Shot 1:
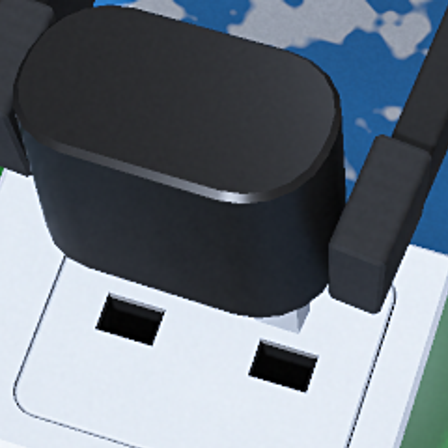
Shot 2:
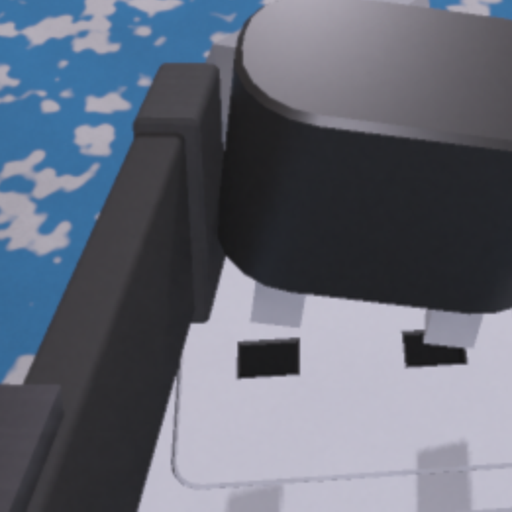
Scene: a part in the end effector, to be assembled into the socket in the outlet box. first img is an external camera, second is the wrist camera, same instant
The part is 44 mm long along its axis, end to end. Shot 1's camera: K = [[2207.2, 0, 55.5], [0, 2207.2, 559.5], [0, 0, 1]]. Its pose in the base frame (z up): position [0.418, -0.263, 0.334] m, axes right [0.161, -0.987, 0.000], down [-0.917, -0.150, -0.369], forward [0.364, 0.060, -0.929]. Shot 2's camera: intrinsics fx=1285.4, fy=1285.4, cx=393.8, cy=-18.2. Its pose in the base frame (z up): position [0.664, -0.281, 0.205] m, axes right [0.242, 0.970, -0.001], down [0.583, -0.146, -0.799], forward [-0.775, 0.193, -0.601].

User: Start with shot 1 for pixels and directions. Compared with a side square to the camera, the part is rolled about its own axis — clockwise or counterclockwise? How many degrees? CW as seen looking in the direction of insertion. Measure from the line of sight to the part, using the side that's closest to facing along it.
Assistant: Clockwise, 31 degrees
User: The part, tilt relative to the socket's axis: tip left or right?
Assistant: Right
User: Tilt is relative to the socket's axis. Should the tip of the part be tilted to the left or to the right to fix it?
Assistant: The tip should be tilted to the left.
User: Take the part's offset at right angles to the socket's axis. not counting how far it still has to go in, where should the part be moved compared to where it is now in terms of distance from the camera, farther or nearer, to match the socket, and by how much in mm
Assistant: nearer, 2.8 mm
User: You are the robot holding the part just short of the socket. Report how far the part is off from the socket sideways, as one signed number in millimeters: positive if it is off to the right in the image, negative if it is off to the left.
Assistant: -0.9 mm
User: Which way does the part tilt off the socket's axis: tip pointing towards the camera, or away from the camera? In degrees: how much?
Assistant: Towards, 2 degrees
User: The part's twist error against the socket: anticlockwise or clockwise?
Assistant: The twist error is clockwise.
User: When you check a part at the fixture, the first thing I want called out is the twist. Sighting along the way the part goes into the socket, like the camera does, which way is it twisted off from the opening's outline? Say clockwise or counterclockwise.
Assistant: clockwise
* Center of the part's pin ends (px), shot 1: (206, 292)
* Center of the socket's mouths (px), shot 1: (206, 342)
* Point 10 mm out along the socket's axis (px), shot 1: (211, 307)
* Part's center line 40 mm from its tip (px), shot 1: (177, 116)
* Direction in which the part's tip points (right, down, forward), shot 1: [0.15, 0.41, 0.90]
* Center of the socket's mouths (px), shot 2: (351, 352)
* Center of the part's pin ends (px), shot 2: (362, 325)
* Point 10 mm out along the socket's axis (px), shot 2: (350, 303)
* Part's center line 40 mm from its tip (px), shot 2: (414, 89)
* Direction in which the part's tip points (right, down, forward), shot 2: [-0.15, 0.80, 0.58]
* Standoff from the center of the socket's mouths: 8.8 mm
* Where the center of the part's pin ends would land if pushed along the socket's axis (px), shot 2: (363, 368)
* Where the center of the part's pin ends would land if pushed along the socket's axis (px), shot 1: (202, 323)
